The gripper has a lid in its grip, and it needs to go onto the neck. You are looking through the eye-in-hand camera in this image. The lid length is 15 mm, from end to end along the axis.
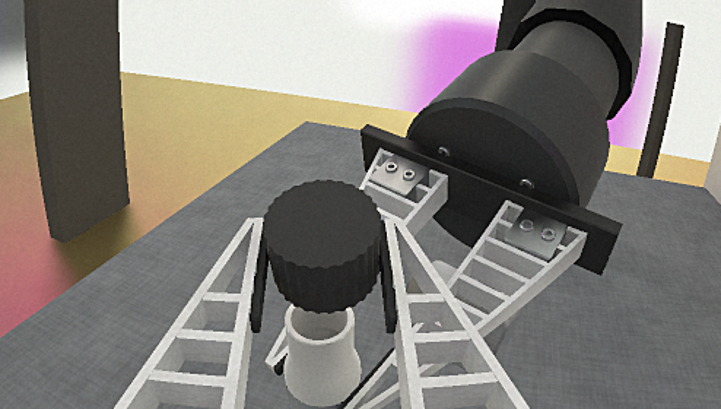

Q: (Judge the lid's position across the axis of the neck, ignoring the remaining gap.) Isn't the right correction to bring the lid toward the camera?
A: No
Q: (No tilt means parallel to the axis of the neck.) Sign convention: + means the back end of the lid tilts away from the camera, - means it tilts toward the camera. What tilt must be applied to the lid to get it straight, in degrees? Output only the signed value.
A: +8
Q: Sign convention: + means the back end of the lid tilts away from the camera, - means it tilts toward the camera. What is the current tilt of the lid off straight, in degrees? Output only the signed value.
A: -8
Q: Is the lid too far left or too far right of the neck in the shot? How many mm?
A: Right, 2.1 mm
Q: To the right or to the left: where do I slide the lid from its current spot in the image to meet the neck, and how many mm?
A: To the left, 2.1 mm
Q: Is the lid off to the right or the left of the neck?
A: It's off to the right.
